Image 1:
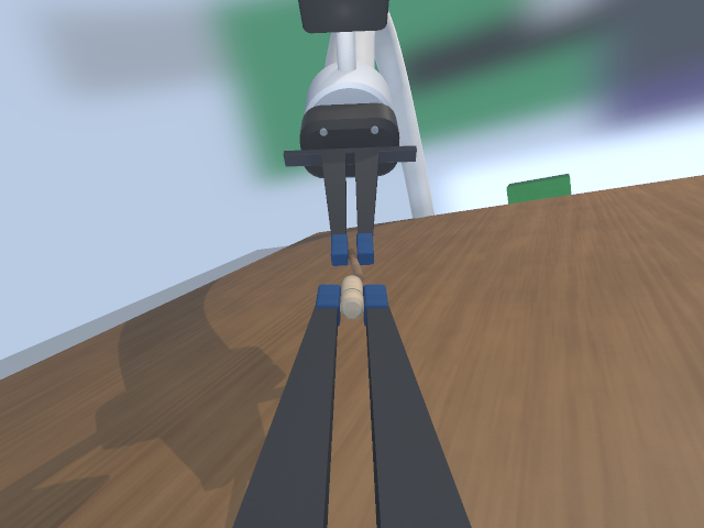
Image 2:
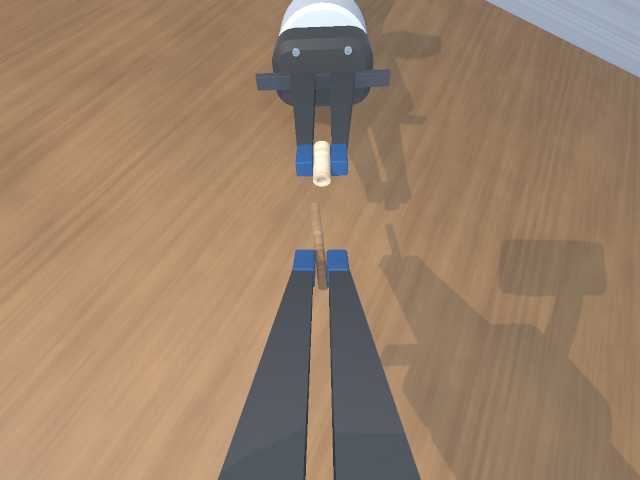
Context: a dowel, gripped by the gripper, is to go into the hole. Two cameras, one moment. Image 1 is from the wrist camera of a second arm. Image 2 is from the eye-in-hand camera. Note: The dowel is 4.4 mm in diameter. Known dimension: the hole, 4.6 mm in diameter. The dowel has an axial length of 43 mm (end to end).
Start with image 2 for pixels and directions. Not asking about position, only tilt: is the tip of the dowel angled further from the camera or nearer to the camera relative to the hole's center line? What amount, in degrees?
0°
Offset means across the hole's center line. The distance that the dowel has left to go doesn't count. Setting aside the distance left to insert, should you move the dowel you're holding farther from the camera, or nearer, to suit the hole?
Nearer
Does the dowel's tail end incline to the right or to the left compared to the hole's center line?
Right
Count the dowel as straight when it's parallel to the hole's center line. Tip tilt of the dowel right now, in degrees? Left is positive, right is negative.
+5°
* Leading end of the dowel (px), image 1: (359, 278)
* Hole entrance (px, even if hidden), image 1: (352, 285)
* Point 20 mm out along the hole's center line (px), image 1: (352, 269)
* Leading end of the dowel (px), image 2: (315, 204)
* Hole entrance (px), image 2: (321, 180)
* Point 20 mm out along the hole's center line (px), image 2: (321, 214)
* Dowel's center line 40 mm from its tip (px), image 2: (322, 282)
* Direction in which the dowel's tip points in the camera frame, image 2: [-0.09, -0.86, 0.50]
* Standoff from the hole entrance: 12.9 mm
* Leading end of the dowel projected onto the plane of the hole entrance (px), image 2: (315, 183)
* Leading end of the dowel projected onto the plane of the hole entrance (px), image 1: (359, 289)
